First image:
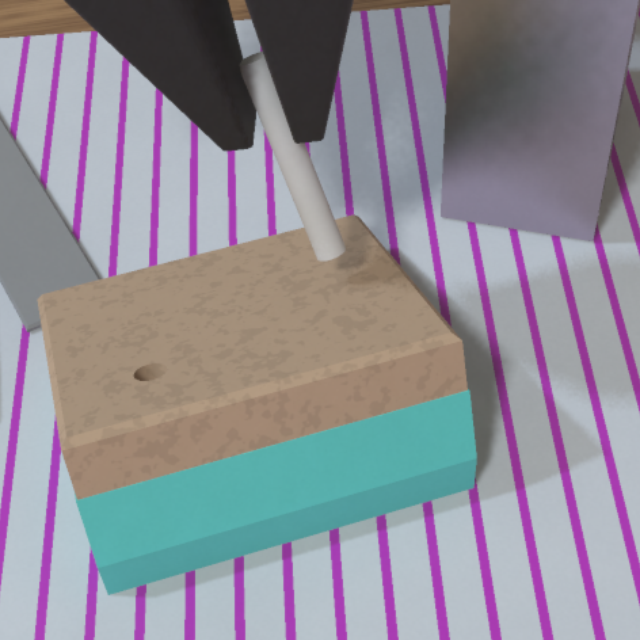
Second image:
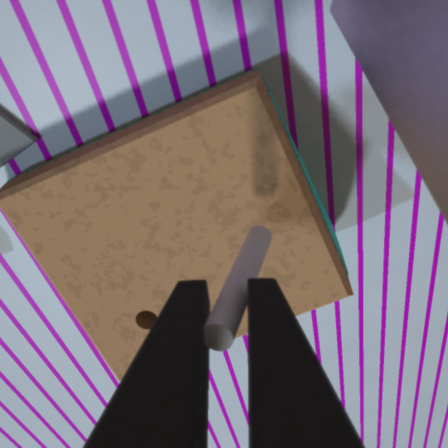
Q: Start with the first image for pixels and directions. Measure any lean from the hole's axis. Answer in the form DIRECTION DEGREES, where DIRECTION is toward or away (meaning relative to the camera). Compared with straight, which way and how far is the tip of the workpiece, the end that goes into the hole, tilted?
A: toward 3.3

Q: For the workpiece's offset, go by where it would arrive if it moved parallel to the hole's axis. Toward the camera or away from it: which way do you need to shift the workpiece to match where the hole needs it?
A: Toward

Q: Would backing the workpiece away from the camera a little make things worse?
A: Yes

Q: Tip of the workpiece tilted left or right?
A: Right

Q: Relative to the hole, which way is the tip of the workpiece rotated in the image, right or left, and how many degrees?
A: Right, 11.5 degrees

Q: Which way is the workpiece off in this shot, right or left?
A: It's off to the right.
